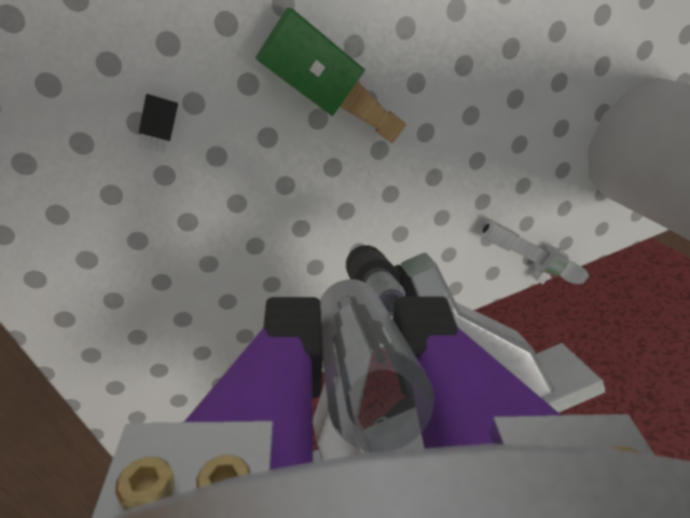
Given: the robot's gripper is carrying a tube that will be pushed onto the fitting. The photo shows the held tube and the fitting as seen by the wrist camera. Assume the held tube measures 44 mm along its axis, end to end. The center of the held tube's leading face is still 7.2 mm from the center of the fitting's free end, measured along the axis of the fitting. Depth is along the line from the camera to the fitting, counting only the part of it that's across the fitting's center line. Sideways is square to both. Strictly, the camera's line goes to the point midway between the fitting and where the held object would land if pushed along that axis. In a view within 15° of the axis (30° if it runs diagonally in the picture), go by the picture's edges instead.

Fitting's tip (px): (391, 302)
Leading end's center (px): (349, 310)
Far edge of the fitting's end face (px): (397, 315)
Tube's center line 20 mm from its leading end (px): (360, 340)
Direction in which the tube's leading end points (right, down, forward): [-0.06, -0.16, 0.99]
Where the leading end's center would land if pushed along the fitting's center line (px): (346, 301)
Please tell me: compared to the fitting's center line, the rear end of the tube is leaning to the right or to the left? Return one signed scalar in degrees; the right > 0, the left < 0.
0
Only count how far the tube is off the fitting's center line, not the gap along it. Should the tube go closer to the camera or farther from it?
Farther
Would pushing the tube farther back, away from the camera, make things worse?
No
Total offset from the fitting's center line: 10.3 mm
